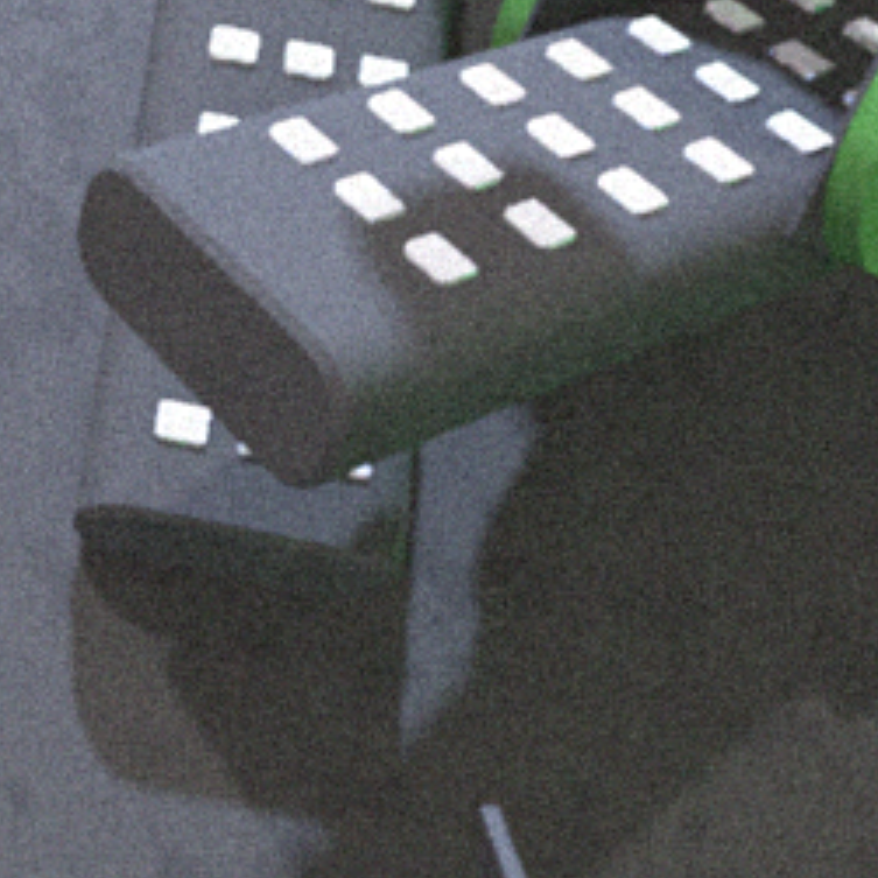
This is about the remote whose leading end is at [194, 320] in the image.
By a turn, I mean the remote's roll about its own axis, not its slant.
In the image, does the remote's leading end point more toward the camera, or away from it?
Toward
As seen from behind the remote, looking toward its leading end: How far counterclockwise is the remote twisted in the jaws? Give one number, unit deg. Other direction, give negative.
15
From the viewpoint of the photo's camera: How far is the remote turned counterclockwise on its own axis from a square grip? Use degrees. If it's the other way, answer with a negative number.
-15
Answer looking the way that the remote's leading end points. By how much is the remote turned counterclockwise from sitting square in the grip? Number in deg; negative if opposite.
15
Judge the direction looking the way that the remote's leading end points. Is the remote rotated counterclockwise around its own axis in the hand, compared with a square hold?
Yes
